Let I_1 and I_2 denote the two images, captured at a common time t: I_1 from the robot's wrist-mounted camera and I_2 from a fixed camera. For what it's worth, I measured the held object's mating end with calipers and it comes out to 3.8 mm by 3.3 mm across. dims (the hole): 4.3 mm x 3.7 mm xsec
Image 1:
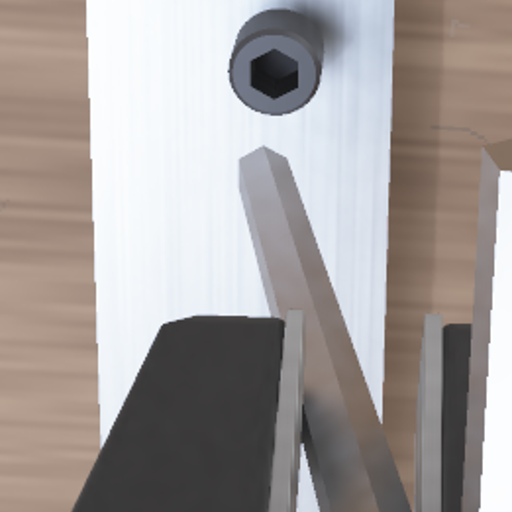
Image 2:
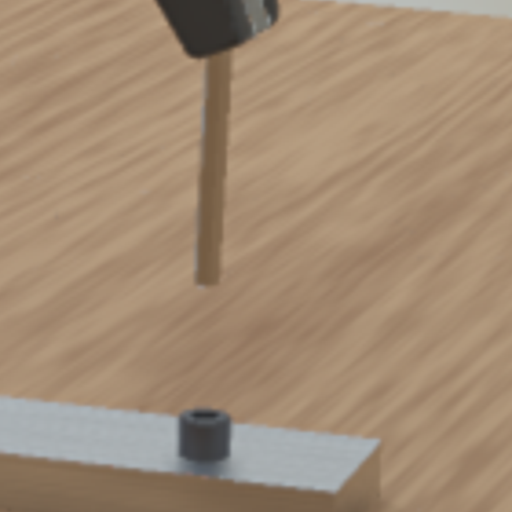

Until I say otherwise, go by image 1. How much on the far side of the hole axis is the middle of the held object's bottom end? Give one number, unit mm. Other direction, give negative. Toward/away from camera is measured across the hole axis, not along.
0

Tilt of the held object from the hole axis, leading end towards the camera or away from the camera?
away

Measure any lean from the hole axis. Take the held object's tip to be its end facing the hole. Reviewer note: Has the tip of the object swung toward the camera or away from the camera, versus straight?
The tip has swung 6.1° away from the camera.

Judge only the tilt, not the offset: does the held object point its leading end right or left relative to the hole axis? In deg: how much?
left, 9.2°
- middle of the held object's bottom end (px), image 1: (262, 170)
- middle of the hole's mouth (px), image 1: (274, 74)
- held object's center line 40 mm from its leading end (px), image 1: (349, 461)
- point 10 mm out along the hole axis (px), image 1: (264, 120)
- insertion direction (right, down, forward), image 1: [-0.05, -0.31, 0.95]
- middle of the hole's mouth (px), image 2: (204, 415)
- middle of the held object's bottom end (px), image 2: (206, 282)
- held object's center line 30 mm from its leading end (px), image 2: (217, 76)
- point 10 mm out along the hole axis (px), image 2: (207, 343)
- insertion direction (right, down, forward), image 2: [-0.03, 0.96, 0.29]
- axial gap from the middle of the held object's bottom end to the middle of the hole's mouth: 19 mm
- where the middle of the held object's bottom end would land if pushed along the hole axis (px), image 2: (202, 415)
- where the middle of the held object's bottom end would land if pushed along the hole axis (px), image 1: (281, 76)
